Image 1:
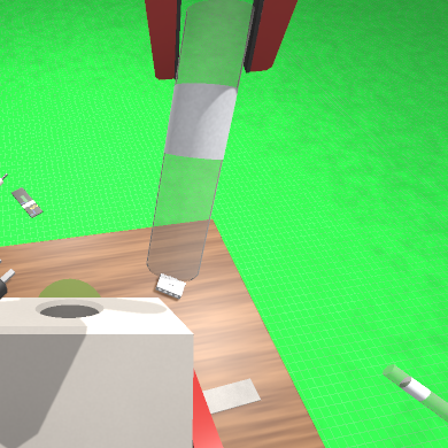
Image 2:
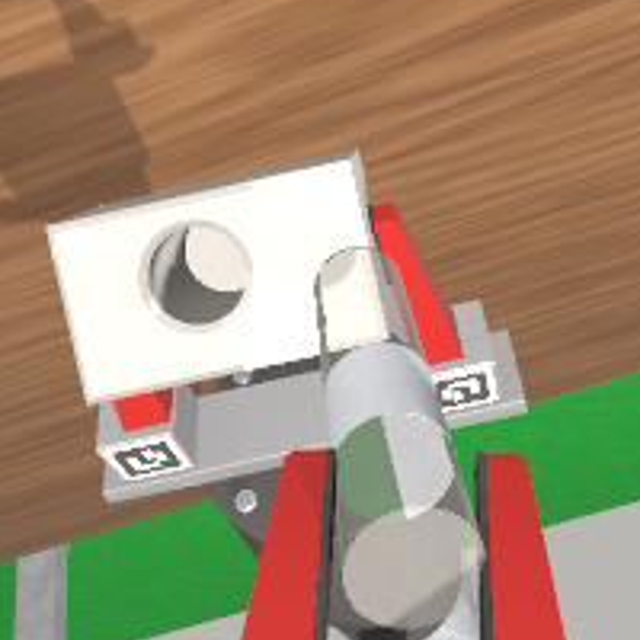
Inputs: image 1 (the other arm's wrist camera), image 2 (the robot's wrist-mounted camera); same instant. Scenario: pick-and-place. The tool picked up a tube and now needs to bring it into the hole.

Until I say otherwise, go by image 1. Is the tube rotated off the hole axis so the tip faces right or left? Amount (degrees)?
Left, 7°
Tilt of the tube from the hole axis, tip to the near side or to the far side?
Far side
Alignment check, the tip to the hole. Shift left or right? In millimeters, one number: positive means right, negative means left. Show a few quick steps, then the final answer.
Tip at (171, 271), hole at (69, 307)
Gap along the axis ≈ 11.1 mm
Pushed straight in, it lands at (171, 312)
Its miss has a component of 101.4 px right
Scale that way ≈ 3.7 px/mm
Offset = 101.4 / 3.7 = 27.4 mm
Final answer: -27.4
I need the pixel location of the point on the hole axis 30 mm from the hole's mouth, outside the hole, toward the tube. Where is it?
(69, 200)
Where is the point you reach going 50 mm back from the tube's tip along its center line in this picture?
(210, 63)
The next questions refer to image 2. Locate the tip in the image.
(357, 284)
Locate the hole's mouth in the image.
(195, 277)
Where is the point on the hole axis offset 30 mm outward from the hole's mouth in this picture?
(144, 322)
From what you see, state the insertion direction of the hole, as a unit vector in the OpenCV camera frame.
[0.00, -0.02, 1.00]
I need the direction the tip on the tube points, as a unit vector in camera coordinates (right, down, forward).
[-0.14, -0.26, 0.96]
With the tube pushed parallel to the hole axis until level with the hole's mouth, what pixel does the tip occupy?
(361, 270)
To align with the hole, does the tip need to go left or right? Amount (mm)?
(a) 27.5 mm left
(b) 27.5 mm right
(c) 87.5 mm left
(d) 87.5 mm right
a
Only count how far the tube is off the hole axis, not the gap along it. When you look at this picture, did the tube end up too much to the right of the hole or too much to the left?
right
